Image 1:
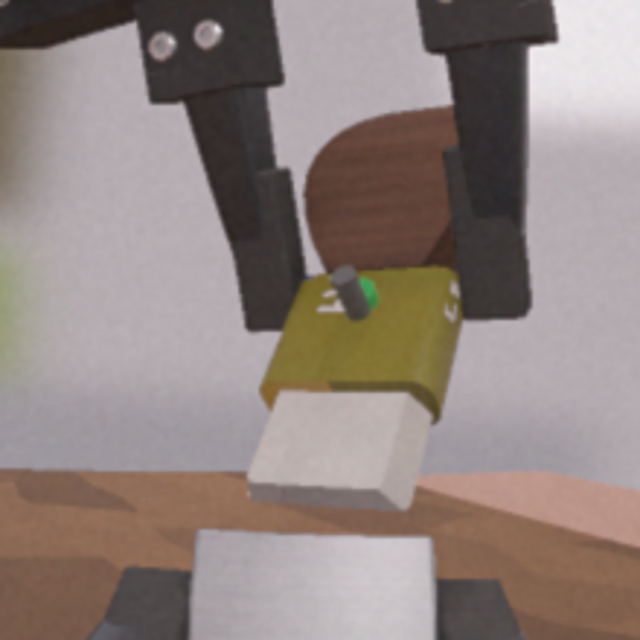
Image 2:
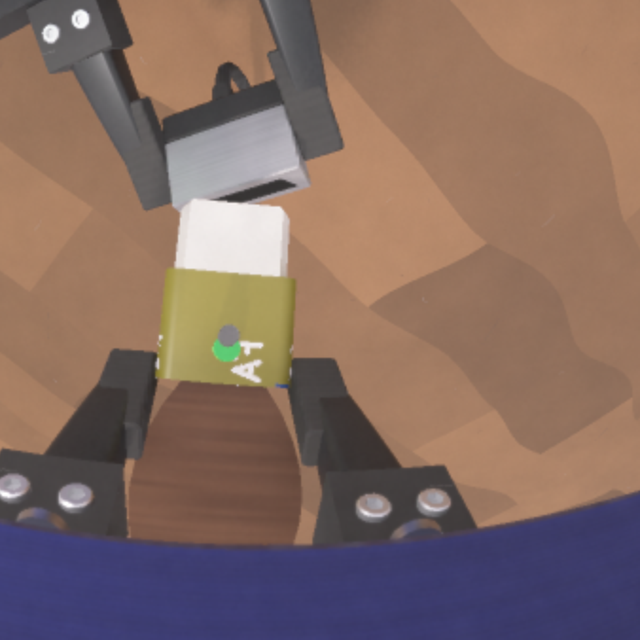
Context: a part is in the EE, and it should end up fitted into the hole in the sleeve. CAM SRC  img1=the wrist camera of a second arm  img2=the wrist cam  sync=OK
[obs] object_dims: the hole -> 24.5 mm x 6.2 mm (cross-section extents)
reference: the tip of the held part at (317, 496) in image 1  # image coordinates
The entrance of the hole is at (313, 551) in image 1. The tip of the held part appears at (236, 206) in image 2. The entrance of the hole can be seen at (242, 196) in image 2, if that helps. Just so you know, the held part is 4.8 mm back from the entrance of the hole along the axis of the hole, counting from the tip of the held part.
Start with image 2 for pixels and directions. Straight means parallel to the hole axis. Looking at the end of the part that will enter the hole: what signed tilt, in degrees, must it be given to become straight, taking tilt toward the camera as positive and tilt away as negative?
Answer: -4°

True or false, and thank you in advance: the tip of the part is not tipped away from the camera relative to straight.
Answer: True

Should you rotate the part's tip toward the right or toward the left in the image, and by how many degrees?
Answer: Toward the left, 14°

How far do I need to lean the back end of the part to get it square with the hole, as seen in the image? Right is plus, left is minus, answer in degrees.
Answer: 14°

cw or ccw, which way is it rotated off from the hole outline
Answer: cw

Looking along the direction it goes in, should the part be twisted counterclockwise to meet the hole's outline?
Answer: Yes.

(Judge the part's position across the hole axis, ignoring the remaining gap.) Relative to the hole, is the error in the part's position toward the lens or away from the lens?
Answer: Toward the lens

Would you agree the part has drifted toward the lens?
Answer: Yes
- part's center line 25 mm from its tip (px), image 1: (365, 347)
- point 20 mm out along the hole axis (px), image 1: (317, 421)
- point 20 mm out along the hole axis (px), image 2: (259, 283)
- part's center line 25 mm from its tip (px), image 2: (227, 328)
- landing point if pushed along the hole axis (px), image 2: (232, 186)
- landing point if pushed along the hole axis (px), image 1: (316, 530)
